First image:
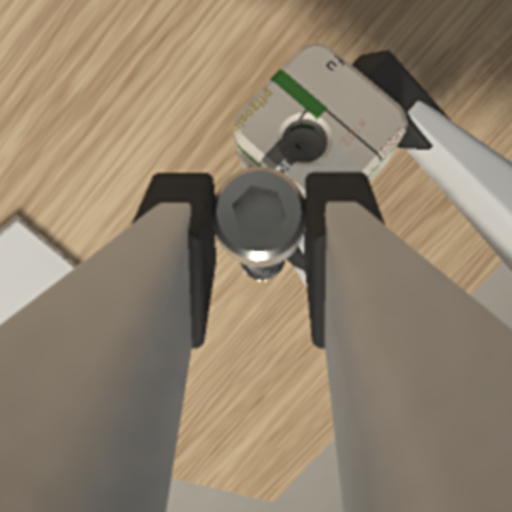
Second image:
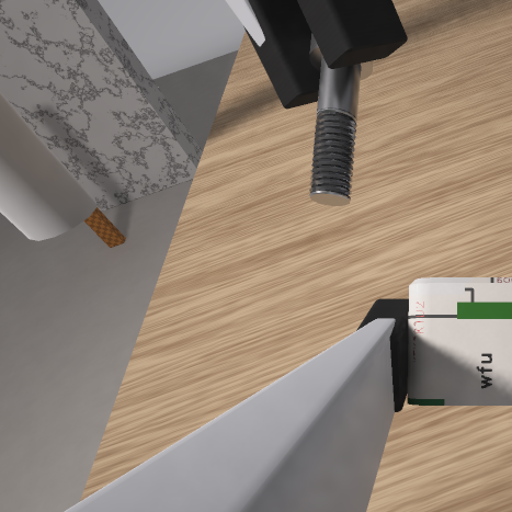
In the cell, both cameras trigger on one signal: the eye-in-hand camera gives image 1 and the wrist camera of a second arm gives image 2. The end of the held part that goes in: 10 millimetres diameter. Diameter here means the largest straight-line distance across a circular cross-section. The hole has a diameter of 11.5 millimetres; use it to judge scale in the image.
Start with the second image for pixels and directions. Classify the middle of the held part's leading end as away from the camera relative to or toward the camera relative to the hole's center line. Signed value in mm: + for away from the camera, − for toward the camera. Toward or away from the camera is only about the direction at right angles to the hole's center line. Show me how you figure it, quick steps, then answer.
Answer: The second image: tip at [329, 200], hole at [456, 286]
The first image: tip at [262, 258], hole at [304, 139]
Let g be the gap along the axis, d the offset away from the second image's camera, and s the offset to the right in the second image
s ≈ -32.2 mm
In the second image it looks 20.7 mm out along the axis: 0.99 g - 0.13 d - 0.02 s = 20.7
In the first image it looks -5.0 mm across the axis (right is positive): -0.92 d + 0.39 s = -5.0
Solving: g = 19.2 mm, d = -8.2 mm
Answer: -8.2
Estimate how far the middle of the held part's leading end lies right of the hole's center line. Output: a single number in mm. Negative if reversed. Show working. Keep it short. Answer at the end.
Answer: Tip at [329, 200], hole at [456, 286]
Gap along the axis ≈ 19.3 mm
Pushed straight in, it lands at [327, 278]
Its miss has a component of 129.5 px left
Scale that way ≈ 4.03 px/mm
Offset = 129.5 / 4.03 = 32.1 mm
Answer: -32.1
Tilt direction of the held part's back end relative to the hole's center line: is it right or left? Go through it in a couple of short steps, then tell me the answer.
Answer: Tip at [329, 200]
30 mm back along its center line: [339, 85]
If it were straight, that would be at [334, 83]
The difference has a component of 5.4 px right
At about 4.15 px/mm, that's 5.4 / 4.15 = 1.3 mm
Its back end leans asin(1.3 / 30) = 2° that way, so its tip points left
Answer: right
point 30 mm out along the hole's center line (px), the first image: [310, 101]
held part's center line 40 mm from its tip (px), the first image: [259, 216]
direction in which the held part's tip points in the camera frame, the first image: [0.02, 0.30, 0.95]
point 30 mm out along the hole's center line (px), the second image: [457, 176]
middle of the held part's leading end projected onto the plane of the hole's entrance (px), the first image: [262, 268]
